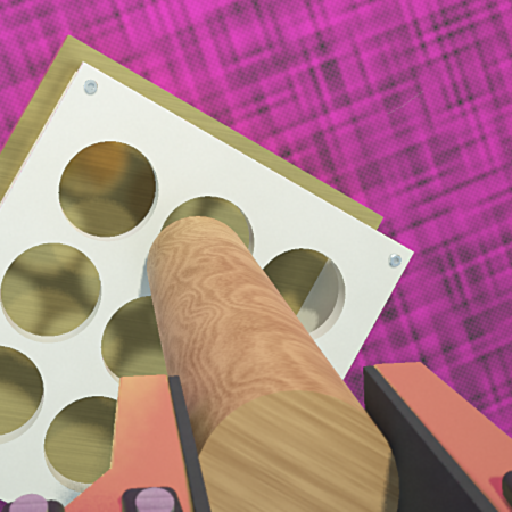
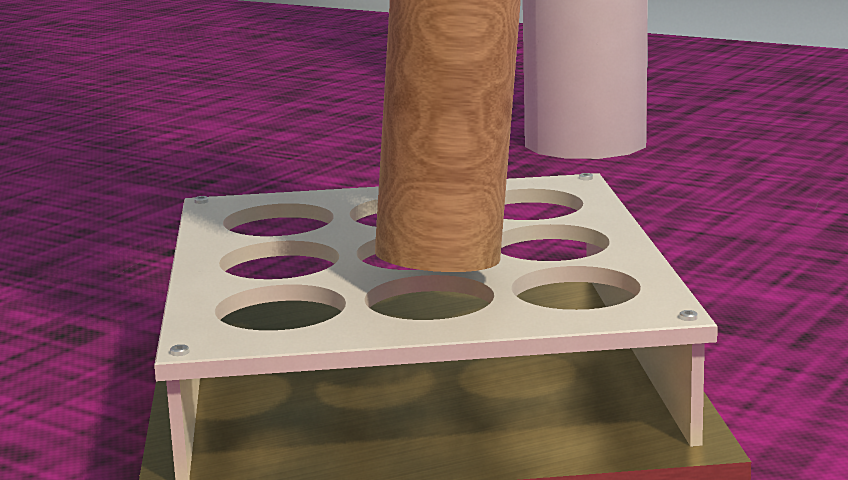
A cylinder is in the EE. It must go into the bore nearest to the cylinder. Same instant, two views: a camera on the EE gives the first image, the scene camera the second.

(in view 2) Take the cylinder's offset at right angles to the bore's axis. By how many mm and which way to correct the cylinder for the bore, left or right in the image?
2.4 mm left
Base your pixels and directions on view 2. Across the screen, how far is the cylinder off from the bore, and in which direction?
2.4 mm to the right
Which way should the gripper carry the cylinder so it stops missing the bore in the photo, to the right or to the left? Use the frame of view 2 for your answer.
It should carry it to the left.
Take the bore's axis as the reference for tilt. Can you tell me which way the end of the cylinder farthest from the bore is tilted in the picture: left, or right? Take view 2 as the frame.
Right
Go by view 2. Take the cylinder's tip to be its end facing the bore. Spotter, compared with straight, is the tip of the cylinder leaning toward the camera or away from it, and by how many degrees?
Toward the camera, 4°
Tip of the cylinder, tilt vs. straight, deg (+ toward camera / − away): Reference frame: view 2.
4°
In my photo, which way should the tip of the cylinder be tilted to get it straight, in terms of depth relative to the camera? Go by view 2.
Away from the camera
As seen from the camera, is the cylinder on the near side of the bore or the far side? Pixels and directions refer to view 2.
far
